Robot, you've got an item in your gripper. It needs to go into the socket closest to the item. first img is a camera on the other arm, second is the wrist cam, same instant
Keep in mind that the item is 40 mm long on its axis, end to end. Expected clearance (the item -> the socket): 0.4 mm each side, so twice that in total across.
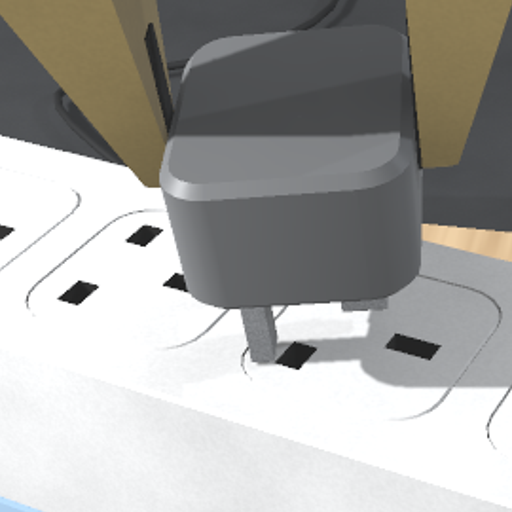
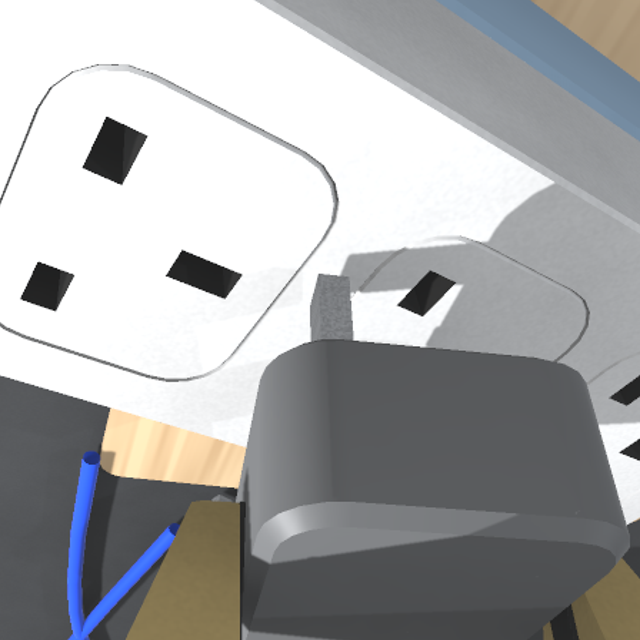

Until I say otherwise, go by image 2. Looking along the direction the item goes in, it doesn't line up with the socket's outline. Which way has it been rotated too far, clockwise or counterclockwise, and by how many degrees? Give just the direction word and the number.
counterclockwise 24

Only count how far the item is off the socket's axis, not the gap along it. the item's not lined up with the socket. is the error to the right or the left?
to the left

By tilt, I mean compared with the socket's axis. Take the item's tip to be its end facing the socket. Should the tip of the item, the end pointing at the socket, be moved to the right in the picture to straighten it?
No

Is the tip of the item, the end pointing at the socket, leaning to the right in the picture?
Yes

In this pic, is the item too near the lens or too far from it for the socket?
Too near

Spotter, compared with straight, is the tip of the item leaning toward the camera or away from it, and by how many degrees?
Toward the camera, 2°

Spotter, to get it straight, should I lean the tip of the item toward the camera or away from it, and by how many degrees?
Away from the camera, 2°
